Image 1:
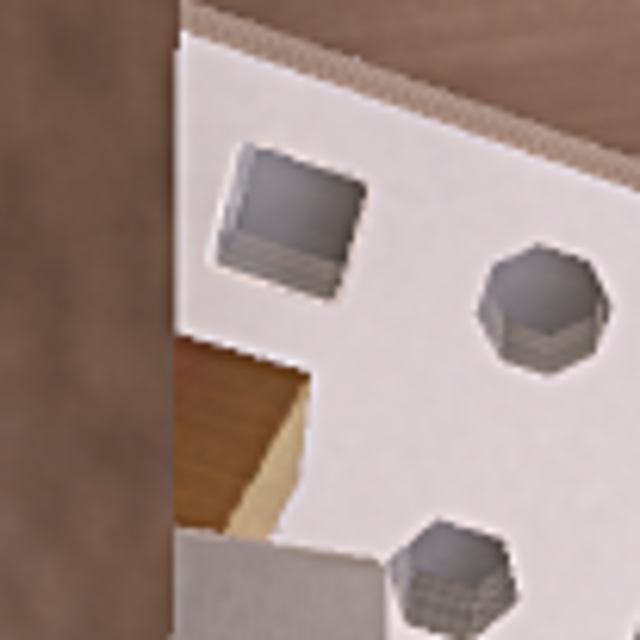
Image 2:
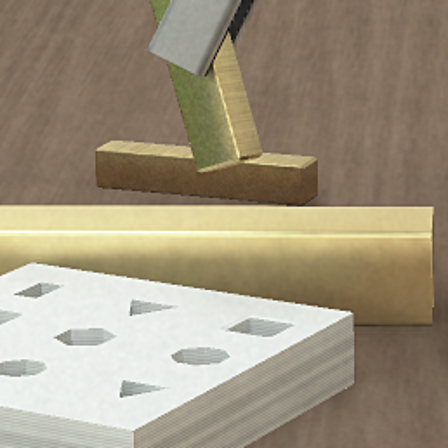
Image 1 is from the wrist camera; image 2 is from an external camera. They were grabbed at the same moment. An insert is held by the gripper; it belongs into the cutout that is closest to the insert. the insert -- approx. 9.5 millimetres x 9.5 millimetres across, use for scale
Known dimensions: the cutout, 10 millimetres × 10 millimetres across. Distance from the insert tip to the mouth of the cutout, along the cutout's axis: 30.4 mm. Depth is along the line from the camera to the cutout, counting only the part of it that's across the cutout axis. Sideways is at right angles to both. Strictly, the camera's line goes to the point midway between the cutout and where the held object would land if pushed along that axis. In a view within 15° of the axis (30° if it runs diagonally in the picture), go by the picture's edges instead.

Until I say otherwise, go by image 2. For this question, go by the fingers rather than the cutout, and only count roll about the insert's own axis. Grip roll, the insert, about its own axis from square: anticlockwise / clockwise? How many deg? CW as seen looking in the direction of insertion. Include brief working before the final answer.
Across its tip, its midline runs from [211, 170] to [250, 158]
Square in the fingers, that would run from [209, 171] to [252, 158]
So it's rolled about 21° clockwise
Answer: Clockwise, 21°
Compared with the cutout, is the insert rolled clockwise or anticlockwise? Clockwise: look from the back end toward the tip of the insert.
Anticlockwise
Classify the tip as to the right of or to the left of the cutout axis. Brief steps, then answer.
Tip at [230, 164], cutout at [259, 325]
Gap along the axis ≈ 30.4 mm
Pushed straight in, it lands at [233, 325]
Its miss has a component of 25.7 px to the left
Scale that way ≈ 5.43 px/mm
Offset = 25.7 / 5.43 = 4.7 mm
Answer: Left
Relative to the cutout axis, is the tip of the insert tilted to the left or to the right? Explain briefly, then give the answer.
Tip at [230, 164]
10 mm back along its center line: [216, 112]
If it were straight, that would be at [229, 111]
The difference has a component of 13.8 px to the left
At about 5.5 px/mm, that's 13.8 / 5.5 = 2.5 mm
Its back end leans asin(2.5 / 10) = 14° that way, so its tip points to the right
Answer: Right
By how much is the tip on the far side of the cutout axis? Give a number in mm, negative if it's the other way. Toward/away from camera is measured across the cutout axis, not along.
0.6
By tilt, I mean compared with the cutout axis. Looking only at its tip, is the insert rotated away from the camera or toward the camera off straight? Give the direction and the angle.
Toward the camera, 17°
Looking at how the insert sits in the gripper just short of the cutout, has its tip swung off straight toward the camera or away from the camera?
Its tip has swung 17° toward the camera.
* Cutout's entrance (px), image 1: [288, 225]
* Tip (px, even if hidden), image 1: [237, 404]
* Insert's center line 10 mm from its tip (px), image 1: [180, 499]
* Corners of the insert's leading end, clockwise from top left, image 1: [177, 334], [305, 371], [294, 471], [171, 435]
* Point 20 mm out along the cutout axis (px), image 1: [249, 290]
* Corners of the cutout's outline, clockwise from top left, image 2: [222, 329], [250, 314], [296, 322], [269, 336]
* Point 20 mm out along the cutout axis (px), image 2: [257, 220]
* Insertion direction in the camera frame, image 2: [0.02, 0.98, 0.22]
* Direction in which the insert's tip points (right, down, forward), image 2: [0.27, 0.96, -0.06]
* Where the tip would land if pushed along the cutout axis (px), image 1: [297, 285]
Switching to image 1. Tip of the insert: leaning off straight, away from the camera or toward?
Toward
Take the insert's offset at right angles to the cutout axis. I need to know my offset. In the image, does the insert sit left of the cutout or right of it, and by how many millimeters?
Right of it, 2.8 mm
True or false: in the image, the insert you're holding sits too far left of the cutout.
False
